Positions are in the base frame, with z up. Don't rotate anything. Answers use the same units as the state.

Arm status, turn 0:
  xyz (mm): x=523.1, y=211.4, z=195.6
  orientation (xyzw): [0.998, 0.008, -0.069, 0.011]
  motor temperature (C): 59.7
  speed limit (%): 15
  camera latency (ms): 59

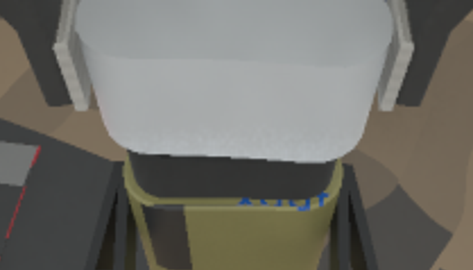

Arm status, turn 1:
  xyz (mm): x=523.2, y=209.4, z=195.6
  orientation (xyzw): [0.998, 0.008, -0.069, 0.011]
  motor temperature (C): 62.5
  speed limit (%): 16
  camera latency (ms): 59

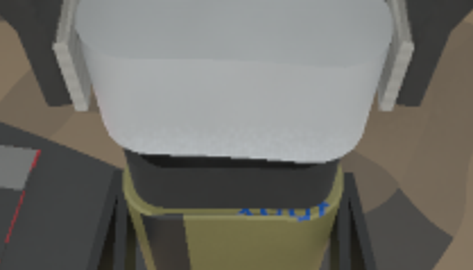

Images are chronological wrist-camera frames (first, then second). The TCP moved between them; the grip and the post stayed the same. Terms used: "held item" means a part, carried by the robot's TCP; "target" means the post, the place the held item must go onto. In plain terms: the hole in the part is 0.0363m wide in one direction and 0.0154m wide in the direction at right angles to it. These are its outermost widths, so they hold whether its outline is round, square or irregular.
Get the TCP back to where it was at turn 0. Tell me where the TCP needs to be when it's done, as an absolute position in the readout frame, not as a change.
x=523.1, y=211.4, z=195.6
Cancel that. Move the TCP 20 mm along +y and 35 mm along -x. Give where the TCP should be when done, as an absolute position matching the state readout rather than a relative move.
x=488.2, y=229.4, z=195.6
